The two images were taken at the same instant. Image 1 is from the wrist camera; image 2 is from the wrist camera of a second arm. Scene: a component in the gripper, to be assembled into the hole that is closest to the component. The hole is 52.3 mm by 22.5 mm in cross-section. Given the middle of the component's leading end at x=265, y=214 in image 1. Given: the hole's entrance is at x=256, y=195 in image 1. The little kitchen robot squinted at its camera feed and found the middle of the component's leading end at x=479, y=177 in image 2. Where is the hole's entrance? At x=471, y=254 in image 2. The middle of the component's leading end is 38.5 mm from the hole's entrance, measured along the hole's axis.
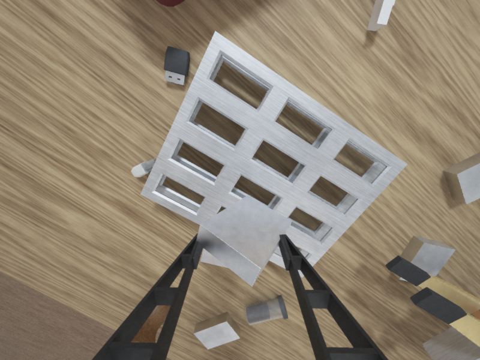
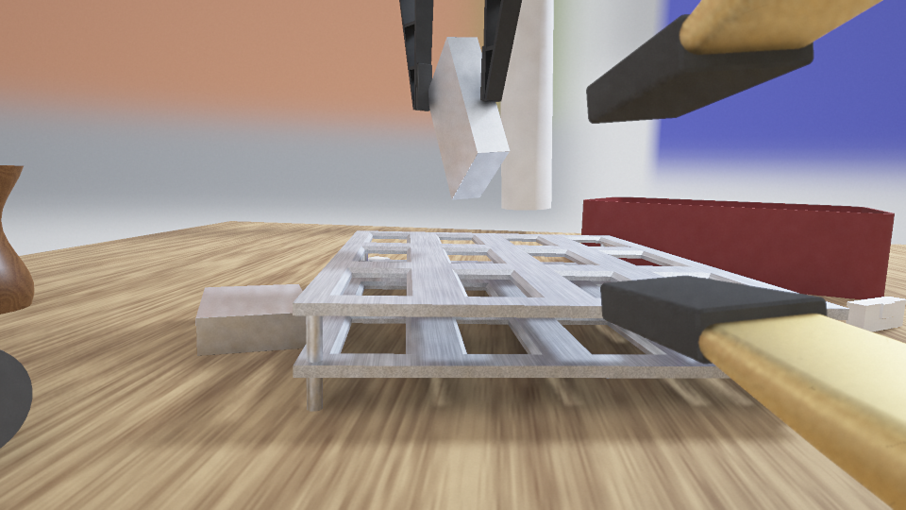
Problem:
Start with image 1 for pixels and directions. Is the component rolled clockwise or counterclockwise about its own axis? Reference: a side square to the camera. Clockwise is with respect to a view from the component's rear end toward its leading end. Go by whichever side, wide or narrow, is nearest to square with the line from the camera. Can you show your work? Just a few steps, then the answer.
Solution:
Across its leading end, its midline runs from x=245, y=202 to x=288, y=227
Square to the camera, that would run from x=248, y=196 to x=284, y=233
So it's rolled about 20° counterclockwise
Answer: counterclockwise
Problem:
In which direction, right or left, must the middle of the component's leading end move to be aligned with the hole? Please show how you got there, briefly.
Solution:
Leading end at x=265, y=214, hole at x=256, y=195
Gap along the axis ≈ 38.5 mm
Pushed straight in, it lands at x=261, y=197
Its miss has a component of 4.8 px right
Scale that way ≈ 0.91 px/mm
Offset = 4.8 / 0.91 = 5.3 mm
Answer: left
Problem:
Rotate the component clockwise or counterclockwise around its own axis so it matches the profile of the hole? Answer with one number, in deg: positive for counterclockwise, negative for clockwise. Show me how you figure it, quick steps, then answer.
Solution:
Across its leading end, its midline runs from x=245, y=202 to x=288, y=227
Matched to the hole, that would run from x=247, y=198 to x=285, y=232
So it's rolled about 13° counterclockwise
Answer: -13
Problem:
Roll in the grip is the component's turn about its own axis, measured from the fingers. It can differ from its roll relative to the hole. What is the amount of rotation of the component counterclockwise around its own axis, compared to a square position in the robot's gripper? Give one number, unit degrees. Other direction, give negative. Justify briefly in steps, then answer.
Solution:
Across its leading end, its midline runs from x=245, y=202 to x=288, y=227
Square in the fingers, that would run from x=243, y=209 to x=290, y=220
So it's rolled about 19° clockwise
Answer: -19
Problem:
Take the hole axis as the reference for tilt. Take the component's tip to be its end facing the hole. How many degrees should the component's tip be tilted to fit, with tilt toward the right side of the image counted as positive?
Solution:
-28°
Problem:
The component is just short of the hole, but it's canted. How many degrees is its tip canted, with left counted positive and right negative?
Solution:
-28°
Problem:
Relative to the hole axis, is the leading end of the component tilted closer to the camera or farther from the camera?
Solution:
farther
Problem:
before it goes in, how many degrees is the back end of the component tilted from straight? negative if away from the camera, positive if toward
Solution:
+11°
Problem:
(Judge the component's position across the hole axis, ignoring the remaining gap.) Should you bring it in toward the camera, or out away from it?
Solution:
In toward the camera
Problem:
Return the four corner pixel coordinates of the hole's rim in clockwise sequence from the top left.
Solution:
x=241, y=175, x=281, y=199, x=270, y=214, x=230, y=192
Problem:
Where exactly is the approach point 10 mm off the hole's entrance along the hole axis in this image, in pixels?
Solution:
x=256, y=199
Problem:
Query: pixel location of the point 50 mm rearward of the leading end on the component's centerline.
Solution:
x=236, y=242
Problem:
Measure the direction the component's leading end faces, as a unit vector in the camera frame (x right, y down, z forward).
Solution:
[0.52, -0.21, 0.83]
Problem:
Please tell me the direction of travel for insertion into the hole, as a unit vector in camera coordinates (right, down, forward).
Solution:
[0.02, -0.31, 0.95]
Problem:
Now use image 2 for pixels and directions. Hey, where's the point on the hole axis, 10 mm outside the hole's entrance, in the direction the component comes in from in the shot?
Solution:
x=472, y=234
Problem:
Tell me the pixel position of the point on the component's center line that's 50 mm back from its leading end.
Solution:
x=456, y=90
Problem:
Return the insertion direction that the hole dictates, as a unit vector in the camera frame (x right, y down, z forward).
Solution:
[-0.03, 0.99, 0.14]
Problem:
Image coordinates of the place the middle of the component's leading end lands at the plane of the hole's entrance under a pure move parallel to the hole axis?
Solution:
x=476, y=256
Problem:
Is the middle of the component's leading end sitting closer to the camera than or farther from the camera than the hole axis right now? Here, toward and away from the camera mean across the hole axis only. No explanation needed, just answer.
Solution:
closer
